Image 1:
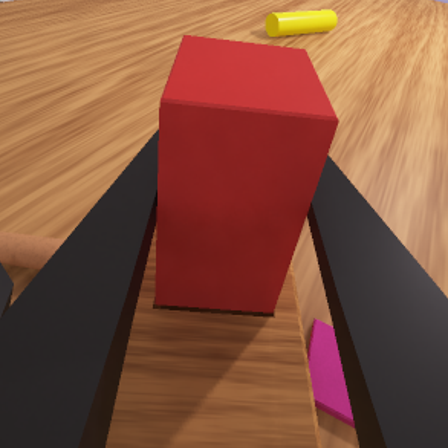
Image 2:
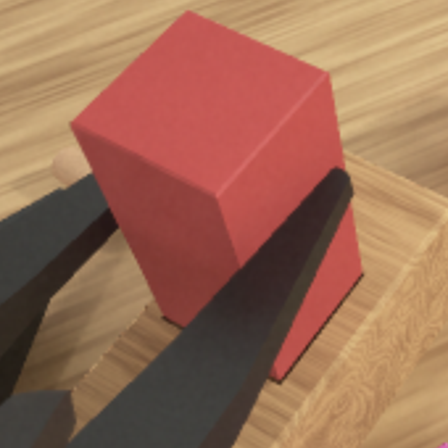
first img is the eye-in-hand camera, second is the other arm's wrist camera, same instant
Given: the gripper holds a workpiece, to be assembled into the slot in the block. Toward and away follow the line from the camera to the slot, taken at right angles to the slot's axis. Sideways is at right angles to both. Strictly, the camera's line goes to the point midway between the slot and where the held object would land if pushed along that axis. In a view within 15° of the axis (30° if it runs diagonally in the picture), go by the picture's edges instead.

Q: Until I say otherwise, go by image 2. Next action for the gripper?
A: It's lined up and straight, so guide it straight in.
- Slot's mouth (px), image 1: (216, 256)
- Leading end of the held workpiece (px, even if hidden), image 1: (217, 255)
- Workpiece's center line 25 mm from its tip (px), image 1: (225, 201)
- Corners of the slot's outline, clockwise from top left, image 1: (171, 208), (265, 217), (274, 317), (152, 308)
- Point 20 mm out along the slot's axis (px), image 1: (224, 214)
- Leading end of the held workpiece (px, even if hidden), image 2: (264, 294)
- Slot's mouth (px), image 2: (264, 295)
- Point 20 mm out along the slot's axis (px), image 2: (248, 248)
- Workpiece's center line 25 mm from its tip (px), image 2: (244, 233)
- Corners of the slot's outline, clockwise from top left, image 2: (249, 214), (365, 273), (280, 386), (160, 318)
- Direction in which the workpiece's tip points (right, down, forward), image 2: [0.02, 0.55, 0.84]
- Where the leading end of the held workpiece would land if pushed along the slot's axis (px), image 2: (264, 295)
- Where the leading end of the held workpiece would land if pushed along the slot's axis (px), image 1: (216, 255)
